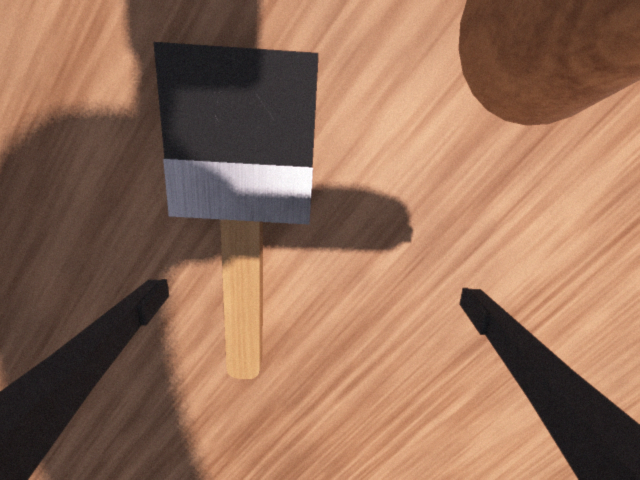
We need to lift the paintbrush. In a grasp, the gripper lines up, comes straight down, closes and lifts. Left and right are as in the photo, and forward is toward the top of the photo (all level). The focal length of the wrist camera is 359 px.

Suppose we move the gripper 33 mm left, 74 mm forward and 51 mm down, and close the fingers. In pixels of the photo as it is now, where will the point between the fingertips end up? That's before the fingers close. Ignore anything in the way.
[238, 77]

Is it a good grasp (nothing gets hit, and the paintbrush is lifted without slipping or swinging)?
Yes

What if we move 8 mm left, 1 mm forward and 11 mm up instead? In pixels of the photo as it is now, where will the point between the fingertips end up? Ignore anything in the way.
[290, 306]

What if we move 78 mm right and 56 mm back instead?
[502, 408]

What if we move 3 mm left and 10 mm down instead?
[308, 279]

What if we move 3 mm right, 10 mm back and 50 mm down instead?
[323, 259]

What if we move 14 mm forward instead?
[314, 256]

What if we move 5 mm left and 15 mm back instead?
[301, 326]
